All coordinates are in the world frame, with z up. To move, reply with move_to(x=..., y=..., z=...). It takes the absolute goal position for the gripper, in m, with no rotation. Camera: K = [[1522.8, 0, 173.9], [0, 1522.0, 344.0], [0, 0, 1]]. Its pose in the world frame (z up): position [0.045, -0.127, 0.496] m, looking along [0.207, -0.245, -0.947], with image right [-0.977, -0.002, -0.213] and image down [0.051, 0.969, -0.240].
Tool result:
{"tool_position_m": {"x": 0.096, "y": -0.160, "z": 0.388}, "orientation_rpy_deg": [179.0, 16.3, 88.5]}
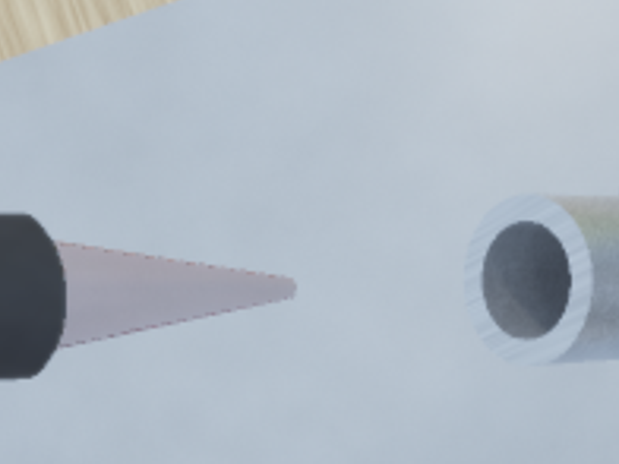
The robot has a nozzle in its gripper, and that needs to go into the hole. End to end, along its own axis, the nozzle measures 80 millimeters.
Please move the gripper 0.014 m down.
move_to(x=0.096, y=-0.160, z=0.374)
